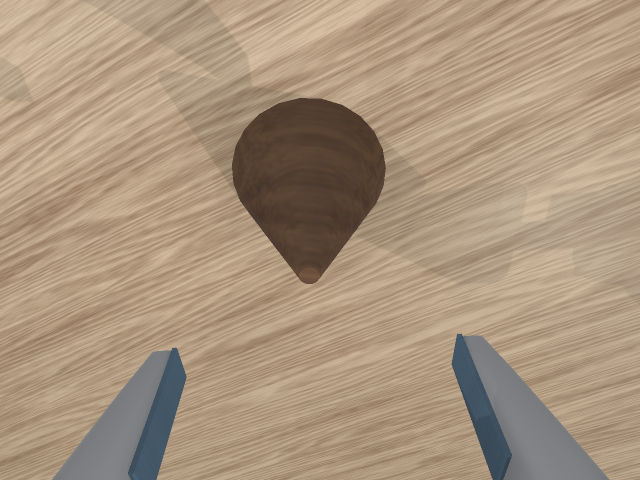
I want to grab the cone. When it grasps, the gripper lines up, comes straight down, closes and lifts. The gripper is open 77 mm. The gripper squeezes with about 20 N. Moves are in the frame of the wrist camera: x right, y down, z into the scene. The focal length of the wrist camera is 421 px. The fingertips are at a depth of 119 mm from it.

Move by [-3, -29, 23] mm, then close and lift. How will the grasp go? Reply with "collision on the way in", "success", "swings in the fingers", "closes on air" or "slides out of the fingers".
success

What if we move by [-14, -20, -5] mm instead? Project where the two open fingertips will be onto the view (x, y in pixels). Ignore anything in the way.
[126, 294] and [409, 280]

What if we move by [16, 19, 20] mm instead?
[249, 403] and [481, 391]

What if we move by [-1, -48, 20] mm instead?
[197, 200] and [429, 188]
